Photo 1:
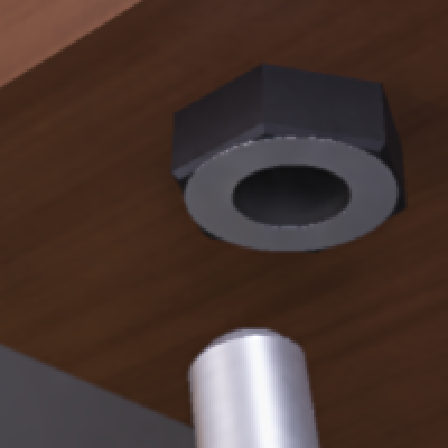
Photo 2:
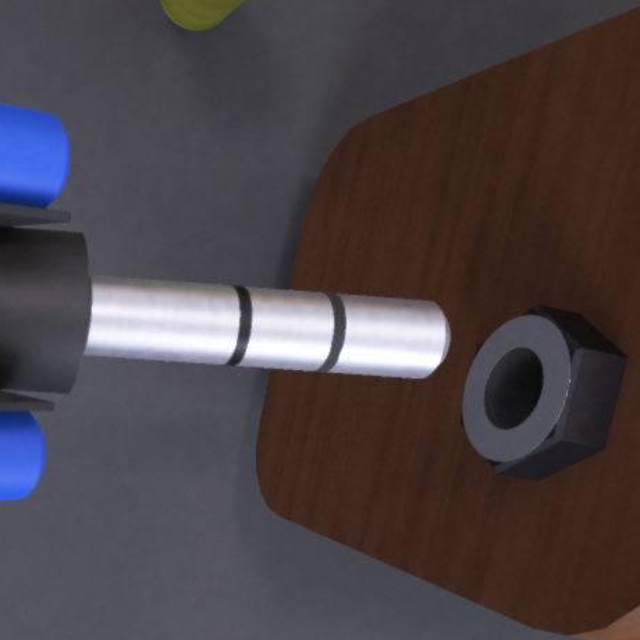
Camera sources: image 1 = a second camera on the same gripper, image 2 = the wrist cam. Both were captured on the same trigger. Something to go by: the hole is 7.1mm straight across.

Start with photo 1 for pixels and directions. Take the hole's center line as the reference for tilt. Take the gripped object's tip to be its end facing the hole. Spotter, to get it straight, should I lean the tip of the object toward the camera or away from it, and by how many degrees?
Toward the camera, 2°
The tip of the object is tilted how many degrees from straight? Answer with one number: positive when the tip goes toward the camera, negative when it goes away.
-2°
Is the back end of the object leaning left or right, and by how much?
Right, 7°
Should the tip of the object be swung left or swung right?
It should be swung right.
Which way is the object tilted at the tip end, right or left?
Left
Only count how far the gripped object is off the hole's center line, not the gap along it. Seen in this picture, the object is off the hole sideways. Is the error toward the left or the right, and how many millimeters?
Toward the left, 3 mm
